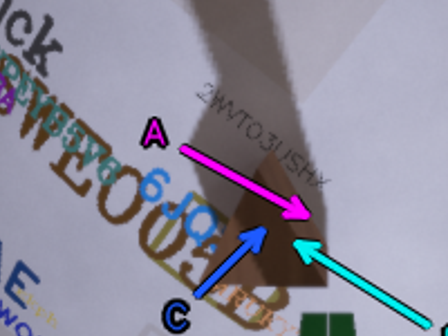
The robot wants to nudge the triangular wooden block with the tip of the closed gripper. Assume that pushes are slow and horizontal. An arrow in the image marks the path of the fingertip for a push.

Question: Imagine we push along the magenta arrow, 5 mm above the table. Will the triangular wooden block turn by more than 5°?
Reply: Yes.
